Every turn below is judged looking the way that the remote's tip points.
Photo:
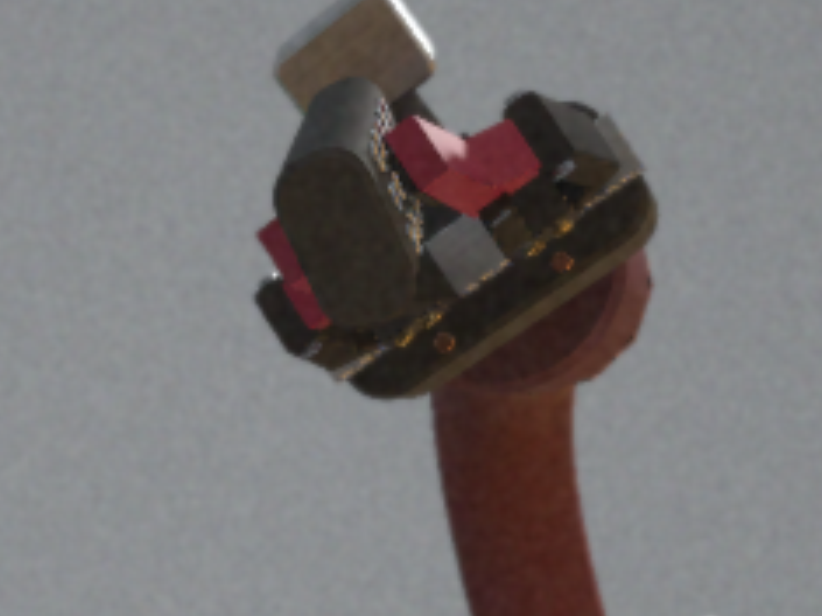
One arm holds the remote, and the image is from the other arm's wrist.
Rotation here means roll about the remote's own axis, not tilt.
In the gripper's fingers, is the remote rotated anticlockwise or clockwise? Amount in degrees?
anticlockwise, 11 degrees
